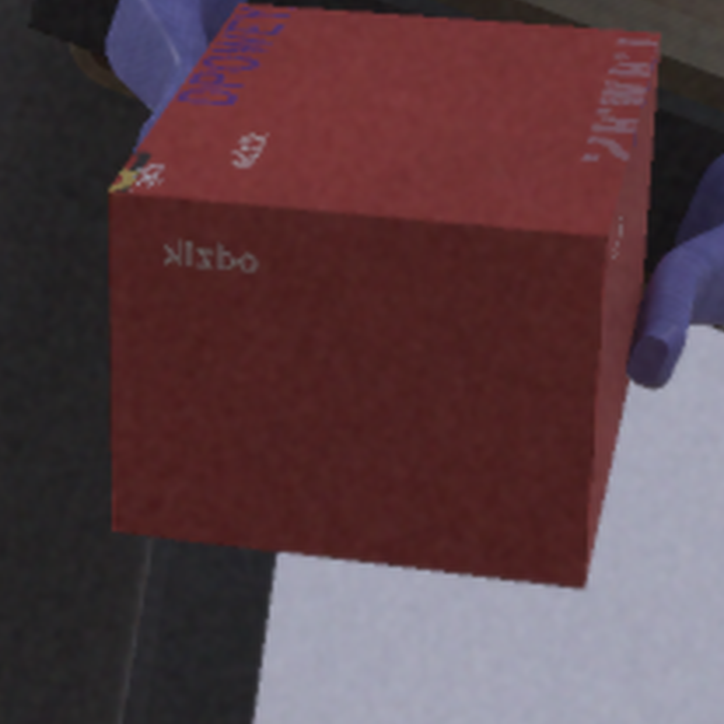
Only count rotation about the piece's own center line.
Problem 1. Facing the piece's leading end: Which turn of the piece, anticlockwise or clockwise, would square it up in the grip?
clockwise
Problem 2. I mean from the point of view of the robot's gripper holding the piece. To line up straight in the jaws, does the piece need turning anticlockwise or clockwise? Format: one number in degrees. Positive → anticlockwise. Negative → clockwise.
18
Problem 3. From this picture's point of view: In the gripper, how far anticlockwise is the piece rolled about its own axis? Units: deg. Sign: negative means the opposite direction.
18
